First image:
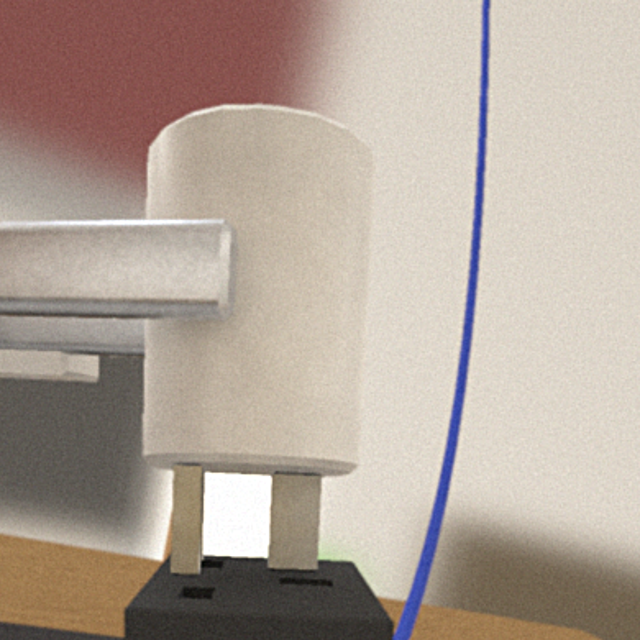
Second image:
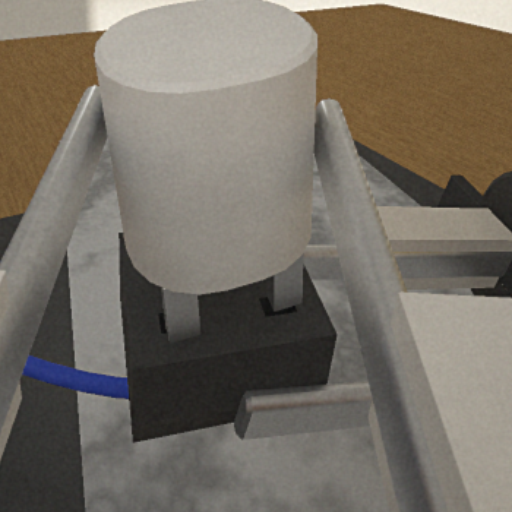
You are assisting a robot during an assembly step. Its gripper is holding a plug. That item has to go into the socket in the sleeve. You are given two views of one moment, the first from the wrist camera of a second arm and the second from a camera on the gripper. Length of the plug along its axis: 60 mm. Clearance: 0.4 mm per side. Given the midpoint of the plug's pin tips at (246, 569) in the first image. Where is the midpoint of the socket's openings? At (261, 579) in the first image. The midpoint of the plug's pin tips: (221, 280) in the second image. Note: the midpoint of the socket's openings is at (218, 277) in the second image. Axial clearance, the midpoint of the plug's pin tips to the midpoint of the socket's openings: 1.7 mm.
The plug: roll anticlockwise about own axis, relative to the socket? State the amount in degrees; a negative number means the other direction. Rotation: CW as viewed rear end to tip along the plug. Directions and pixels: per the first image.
+4.1
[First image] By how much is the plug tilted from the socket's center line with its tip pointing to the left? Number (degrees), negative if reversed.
-0.4
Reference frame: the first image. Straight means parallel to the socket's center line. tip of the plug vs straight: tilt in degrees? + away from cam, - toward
-6.3°
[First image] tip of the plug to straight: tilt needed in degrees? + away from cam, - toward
+6.3°
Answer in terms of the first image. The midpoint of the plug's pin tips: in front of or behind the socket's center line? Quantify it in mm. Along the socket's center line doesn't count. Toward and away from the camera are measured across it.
0.0 mm
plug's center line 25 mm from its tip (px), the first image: (252, 414)
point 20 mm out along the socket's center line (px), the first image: (267, 457)
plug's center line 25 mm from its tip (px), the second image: (215, 192)
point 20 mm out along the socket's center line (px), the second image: (223, 207)
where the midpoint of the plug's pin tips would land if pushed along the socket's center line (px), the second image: (221, 286)
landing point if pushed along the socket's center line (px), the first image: (246, 578)
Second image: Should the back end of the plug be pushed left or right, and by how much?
Right, 5.9°
